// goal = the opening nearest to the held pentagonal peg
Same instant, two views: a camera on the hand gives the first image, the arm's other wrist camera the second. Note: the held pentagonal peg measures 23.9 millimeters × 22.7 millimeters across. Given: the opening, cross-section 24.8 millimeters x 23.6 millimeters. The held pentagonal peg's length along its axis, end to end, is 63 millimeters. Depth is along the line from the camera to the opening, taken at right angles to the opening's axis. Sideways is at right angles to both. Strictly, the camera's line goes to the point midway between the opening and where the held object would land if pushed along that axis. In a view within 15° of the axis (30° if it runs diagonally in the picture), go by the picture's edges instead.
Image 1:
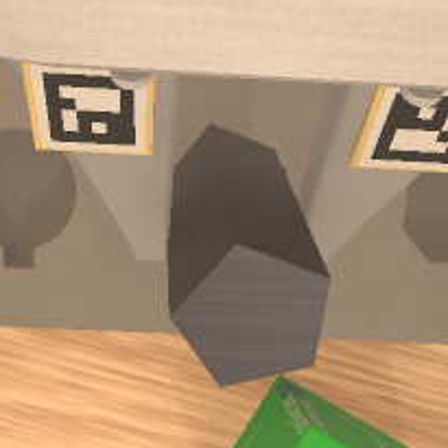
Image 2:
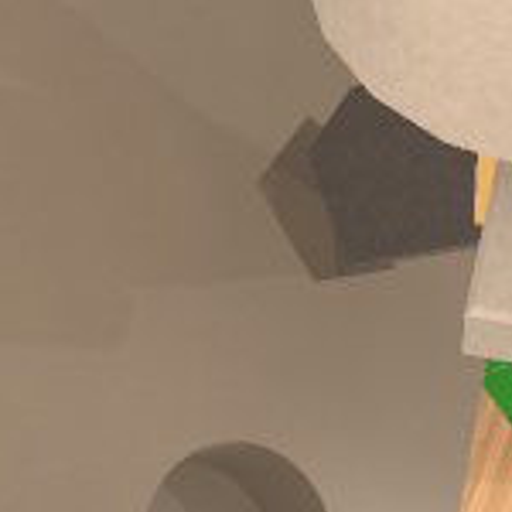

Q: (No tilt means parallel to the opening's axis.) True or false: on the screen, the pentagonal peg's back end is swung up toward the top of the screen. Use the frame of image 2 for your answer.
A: False
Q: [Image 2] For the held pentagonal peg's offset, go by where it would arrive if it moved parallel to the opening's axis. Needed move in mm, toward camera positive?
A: -6.5 mm
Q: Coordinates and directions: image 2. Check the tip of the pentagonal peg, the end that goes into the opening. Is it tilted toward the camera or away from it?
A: Toward the camera
